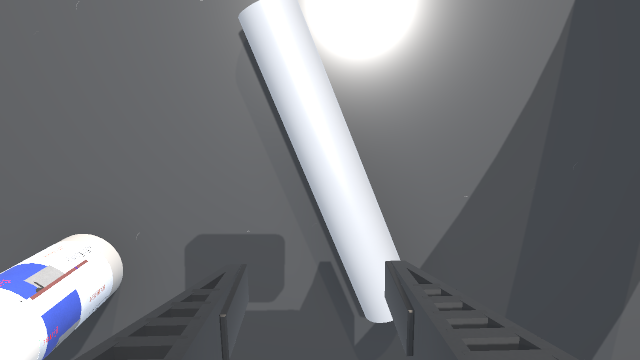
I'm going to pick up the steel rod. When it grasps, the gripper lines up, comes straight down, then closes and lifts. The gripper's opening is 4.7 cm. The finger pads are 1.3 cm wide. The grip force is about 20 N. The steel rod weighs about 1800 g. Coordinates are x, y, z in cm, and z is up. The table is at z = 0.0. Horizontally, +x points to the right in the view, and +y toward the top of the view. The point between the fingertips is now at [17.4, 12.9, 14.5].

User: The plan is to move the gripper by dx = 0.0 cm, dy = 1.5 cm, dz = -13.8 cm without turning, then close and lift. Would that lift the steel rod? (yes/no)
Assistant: no

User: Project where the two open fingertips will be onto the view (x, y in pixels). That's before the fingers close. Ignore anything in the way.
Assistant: [281, 172] and [350, 170]

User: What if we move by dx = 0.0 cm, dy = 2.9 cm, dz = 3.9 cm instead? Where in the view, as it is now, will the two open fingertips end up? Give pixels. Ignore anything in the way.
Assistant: [217, 237] and [417, 233]

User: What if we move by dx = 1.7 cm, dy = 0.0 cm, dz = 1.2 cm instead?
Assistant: [295, 298] and [443, 294]

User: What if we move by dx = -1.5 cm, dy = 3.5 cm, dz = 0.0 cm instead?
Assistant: [197, 181] and [341, 178]

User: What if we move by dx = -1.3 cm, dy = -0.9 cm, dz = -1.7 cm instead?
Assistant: [221, 284] and [342, 281]

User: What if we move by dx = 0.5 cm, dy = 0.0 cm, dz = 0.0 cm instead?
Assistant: [264, 281] and [400, 278]

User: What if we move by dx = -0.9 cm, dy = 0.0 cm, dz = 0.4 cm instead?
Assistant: [220, 287] and [360, 284]
